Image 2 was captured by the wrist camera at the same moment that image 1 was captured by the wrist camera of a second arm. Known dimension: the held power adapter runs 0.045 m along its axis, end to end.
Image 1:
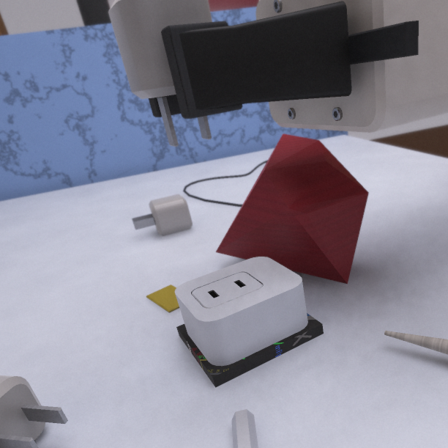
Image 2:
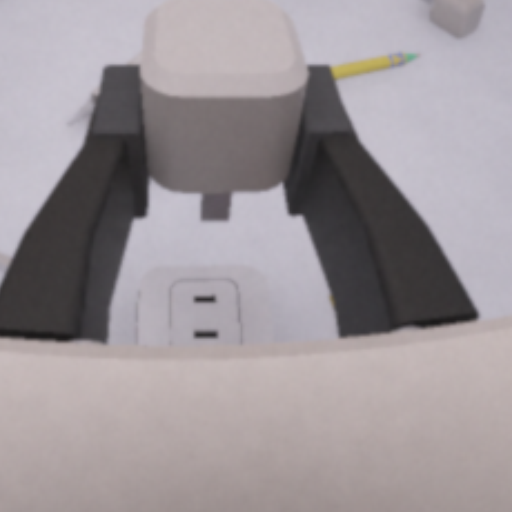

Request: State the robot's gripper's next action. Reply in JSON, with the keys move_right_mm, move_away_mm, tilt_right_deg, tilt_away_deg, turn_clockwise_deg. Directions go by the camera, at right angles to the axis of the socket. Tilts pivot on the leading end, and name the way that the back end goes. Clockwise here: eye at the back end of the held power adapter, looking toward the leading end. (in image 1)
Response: {"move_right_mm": 0.2, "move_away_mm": 0.0, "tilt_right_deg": 0, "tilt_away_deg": 0, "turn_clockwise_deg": 0}
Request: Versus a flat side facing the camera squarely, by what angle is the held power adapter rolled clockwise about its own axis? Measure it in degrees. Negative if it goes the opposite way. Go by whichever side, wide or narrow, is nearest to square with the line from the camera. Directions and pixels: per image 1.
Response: -18
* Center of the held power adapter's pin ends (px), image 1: (190, 142)
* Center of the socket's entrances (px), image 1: (226, 288)
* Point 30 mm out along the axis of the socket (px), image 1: (211, 223)
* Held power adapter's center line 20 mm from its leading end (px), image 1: (176, 82)
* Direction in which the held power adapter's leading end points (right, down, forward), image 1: [0.13, 0.88, 0.46]
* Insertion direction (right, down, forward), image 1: [0.13, 0.88, 0.46]
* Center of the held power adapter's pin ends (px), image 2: (213, 197)
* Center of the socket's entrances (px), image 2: (205, 316)
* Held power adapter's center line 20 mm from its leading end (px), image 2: (217, 134)
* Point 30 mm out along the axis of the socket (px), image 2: (208, 269)
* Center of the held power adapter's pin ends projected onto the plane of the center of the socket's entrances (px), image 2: (205, 316)
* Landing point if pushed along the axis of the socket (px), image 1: (226, 288)
